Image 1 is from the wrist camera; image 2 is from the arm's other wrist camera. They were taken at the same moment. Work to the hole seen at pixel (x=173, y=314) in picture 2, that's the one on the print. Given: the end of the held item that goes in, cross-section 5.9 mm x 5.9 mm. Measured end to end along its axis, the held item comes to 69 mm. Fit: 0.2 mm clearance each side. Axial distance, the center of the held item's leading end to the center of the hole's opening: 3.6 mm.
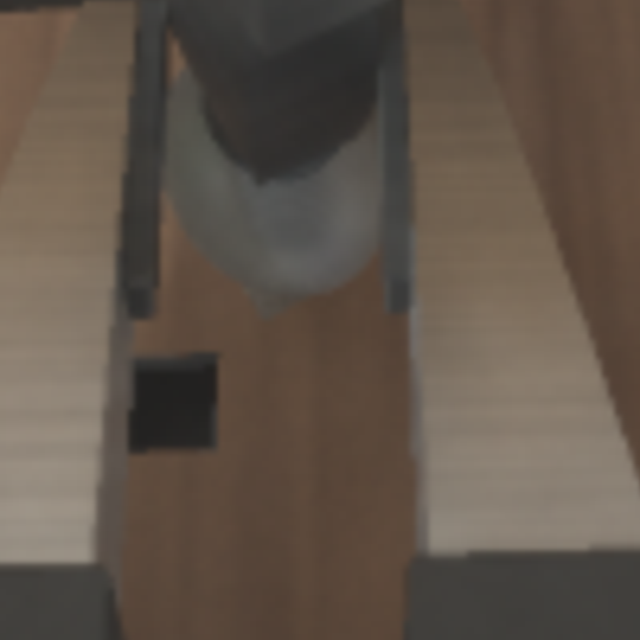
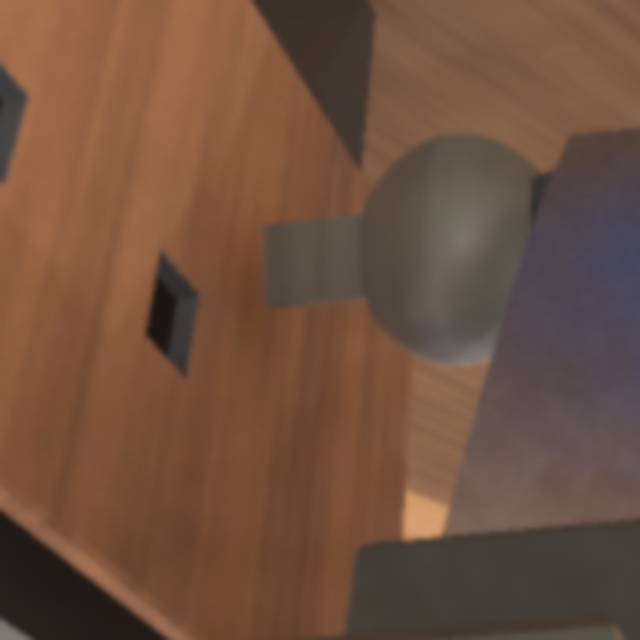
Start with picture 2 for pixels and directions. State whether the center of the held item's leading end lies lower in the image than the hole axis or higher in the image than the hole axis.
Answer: Higher
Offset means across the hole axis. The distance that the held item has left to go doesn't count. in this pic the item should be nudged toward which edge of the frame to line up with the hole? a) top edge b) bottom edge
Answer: b
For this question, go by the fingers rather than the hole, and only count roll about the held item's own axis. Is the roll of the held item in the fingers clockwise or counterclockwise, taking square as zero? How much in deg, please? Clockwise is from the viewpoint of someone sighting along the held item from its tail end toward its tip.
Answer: Counterclockwise, 28°
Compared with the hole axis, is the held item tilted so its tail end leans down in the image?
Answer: Yes
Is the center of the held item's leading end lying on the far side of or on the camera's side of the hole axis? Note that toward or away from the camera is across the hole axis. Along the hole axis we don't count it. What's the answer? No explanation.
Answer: Far side
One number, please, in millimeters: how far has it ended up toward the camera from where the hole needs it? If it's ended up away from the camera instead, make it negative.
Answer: -10 mm
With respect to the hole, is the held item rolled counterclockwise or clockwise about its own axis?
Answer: Counterclockwise
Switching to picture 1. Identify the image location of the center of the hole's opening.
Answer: [167, 402]
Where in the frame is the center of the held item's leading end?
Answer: [282, 264]
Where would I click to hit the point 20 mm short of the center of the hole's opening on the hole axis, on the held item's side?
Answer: [132, 243]
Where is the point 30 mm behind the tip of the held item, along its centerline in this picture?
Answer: [269, 18]
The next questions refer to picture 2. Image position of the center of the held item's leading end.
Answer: [278, 266]
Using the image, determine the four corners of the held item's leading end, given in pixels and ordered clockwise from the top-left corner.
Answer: [262, 224], [292, 228], [294, 307], [264, 307]
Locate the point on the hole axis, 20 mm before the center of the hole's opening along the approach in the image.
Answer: [454, 264]
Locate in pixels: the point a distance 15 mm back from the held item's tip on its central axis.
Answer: [473, 246]
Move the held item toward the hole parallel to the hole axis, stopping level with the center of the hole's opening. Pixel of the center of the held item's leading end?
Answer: [232, 275]
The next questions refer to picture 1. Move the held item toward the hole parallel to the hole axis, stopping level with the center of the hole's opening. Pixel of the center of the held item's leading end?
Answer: [285, 292]
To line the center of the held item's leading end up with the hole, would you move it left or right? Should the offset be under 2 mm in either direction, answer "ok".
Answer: Left
